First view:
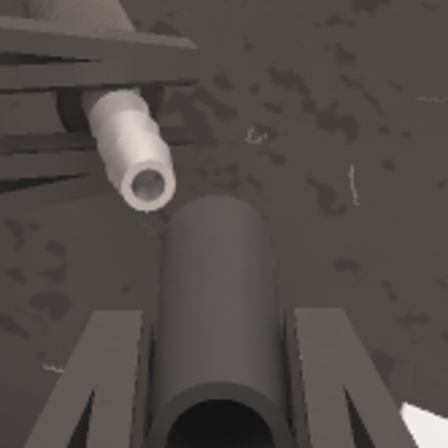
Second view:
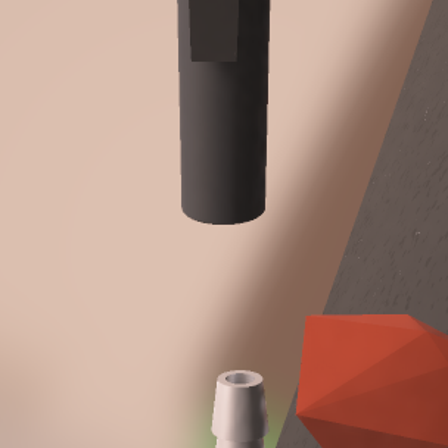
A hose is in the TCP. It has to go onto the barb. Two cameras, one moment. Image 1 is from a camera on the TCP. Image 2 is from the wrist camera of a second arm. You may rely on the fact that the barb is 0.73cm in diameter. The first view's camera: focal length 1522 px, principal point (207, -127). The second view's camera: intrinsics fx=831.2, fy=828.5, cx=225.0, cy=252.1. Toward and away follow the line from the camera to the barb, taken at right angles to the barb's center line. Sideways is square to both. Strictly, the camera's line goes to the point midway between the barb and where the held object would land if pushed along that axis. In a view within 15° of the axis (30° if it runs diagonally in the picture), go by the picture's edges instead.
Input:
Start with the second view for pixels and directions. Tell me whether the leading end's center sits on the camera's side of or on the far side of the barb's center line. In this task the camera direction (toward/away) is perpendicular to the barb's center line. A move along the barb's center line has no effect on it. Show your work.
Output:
The second view: leading end at (223, 209), barb at (240, 378)
The first view: leading end at (217, 246), barb at (148, 185)
Let g be the gap along the axis, d the offset away from the second view's camera, and s the offset to the right in the second view
s ≈ -2.0 mm
In the second view it looks 20.6 mm out along the axis: 0.93 g + 0.37 d = 20.6
In the first view it looks 3.6 mm across the axis (right is positive): 0.92 d - 0.4 s = 3.6
Solving: g = 20.9 mm, d = 3.0 mm
Final answer: Far side
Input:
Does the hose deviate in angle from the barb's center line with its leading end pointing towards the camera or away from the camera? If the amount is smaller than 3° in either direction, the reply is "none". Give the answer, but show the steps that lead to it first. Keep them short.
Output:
Leading end at (223, 209)
10 mm back along its center line: (223, 131)
If it were straight, that would be at (222, 128)
The difference has a component of 1.4 px towards the camera
At about 0.72 px/mm, that's 1.4 / 0.72 = 1.9 mm
Its back end leans asin(1.9 / 10) = 11° that way, so its leading end points away from the camera
Final answer: Away
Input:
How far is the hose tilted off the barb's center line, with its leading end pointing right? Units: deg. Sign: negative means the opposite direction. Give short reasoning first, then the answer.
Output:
Leading end at (223, 209)
10 mm back along its center line: (223, 131)
If it were straight, that would be at (222, 128)
The difference has a component of 0.8 px right
At about 8.38 px/mm, that's 0.8 / 8.38 = 0.1 mm
Its back end leans asin(0.1 / 10) = 1° that way, so its leading end points left
Final answer: -1
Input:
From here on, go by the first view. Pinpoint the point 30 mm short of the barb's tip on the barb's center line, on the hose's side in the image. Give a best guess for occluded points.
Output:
(203, 311)
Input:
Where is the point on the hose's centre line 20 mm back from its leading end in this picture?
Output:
(218, 351)
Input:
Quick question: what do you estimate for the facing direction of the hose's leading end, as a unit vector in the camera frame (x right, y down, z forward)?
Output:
[0.00, -0.17, 0.99]
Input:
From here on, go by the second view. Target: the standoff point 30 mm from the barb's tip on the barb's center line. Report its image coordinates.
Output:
(239, 139)
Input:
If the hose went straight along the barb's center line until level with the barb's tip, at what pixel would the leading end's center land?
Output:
(224, 369)
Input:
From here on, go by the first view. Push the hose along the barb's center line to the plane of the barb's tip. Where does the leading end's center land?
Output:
(177, 166)
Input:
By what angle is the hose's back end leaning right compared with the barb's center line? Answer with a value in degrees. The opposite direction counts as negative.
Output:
-10
